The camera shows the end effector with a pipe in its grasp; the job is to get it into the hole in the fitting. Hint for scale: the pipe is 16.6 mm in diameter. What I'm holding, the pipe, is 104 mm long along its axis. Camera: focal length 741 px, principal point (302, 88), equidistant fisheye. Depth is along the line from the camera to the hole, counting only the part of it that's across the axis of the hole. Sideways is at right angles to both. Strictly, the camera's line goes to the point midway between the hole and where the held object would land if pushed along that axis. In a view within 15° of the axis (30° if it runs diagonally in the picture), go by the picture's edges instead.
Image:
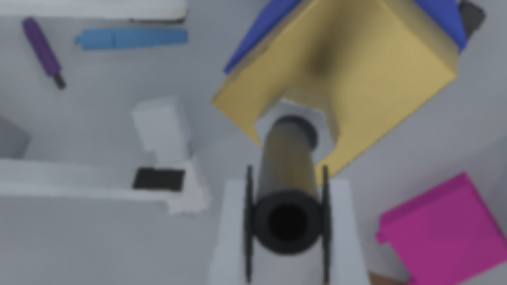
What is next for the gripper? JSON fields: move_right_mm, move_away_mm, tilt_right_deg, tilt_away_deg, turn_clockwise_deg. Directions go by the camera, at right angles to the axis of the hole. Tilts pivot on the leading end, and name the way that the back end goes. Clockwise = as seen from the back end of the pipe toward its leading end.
{"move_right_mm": 1.4, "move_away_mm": 3.4, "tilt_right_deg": -4, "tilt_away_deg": 25, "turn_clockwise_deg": 0}

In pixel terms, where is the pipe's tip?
(286, 144)

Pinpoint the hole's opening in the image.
(294, 136)

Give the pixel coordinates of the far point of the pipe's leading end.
(278, 165)

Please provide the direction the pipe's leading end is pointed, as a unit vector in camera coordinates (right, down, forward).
[-0.02, -0.10, 1.00]

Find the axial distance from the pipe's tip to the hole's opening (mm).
12 mm

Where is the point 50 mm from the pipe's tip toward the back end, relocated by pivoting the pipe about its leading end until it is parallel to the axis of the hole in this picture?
(251, 226)

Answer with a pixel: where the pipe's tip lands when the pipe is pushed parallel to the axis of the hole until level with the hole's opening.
(293, 128)
